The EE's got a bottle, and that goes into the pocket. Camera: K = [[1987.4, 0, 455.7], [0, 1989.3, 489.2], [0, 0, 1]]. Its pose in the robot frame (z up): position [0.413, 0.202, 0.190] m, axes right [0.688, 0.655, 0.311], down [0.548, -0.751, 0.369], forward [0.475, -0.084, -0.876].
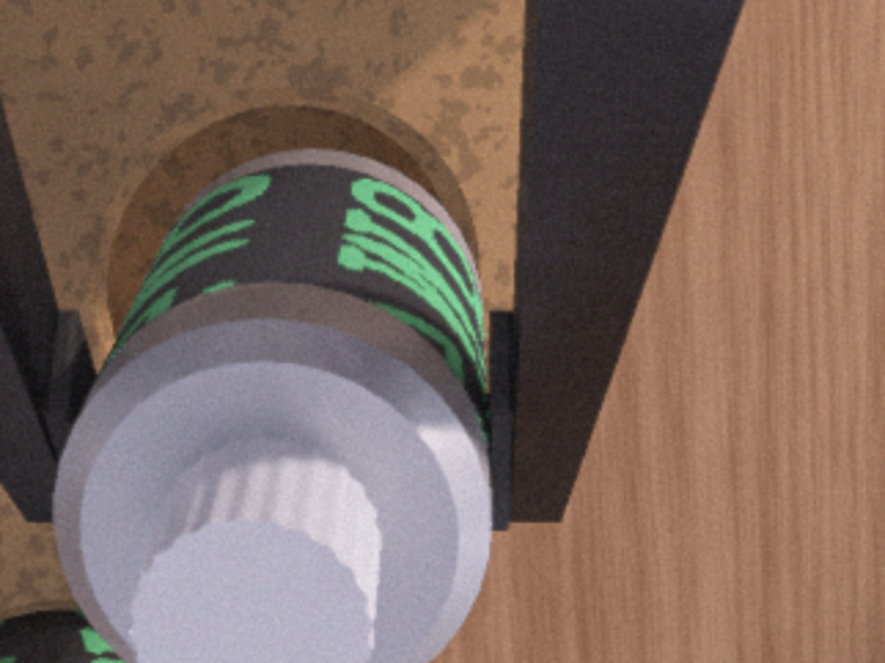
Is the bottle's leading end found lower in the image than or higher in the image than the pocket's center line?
Higher
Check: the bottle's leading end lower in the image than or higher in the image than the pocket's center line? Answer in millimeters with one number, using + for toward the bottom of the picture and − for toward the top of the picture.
-1.6
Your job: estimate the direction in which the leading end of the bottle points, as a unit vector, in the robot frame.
[0.22, 0.22, -0.95]
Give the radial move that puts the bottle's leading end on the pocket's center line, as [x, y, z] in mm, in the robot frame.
[1.1, -1.1, 0.0]
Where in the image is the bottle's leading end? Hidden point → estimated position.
(318,305)
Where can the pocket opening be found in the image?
(290,288)
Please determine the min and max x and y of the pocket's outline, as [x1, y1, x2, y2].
[110, 109, 459, 456]
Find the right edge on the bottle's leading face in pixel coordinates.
(458,305)
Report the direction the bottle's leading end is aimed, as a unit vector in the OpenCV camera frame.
[0.00, -0.39, 0.92]
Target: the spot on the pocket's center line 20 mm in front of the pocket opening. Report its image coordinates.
(349,359)
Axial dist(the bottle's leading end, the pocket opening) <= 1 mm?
No
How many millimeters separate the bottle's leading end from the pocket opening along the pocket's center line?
10.4 mm
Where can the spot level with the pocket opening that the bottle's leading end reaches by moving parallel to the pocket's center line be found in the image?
(288,271)
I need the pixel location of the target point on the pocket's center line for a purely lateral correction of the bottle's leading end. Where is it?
(319,323)
